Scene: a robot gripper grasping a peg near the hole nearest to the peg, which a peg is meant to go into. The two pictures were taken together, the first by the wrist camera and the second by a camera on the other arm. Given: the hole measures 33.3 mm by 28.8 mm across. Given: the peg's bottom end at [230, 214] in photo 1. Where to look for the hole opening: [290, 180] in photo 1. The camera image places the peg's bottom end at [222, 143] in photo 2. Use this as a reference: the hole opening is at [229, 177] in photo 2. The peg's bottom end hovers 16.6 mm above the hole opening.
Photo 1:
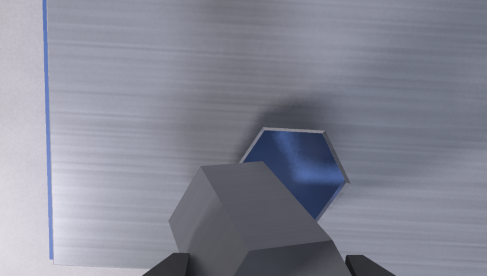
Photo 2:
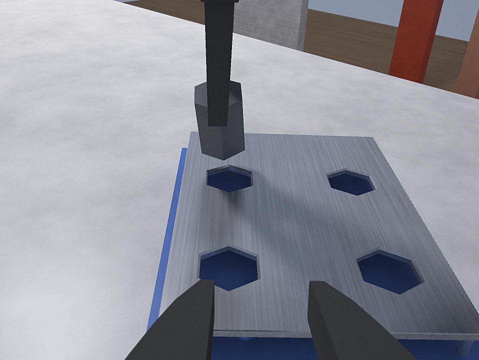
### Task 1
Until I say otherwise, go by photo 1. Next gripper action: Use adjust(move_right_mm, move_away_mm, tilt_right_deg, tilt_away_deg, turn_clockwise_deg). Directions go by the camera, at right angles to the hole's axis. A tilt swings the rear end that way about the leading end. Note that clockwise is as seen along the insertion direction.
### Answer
adjust(17.4, -1.5, -15, -8, 2)
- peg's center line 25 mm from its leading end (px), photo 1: [260, 265]
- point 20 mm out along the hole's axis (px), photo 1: [297, 204]
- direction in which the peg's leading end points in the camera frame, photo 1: [-0.28, -0.32, 0.90]
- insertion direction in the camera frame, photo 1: [-0.01, -0.23, 0.97]
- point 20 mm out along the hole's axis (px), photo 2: [230, 150]
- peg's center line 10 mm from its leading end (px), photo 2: [221, 131]
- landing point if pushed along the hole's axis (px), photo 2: [222, 165]
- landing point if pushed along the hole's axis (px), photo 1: [231, 193]
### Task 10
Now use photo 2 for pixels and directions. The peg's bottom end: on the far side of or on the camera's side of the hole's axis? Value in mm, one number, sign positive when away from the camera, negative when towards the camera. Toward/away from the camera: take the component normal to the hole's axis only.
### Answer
16.8
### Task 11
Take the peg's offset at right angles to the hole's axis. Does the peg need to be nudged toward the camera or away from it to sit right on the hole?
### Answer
Toward it
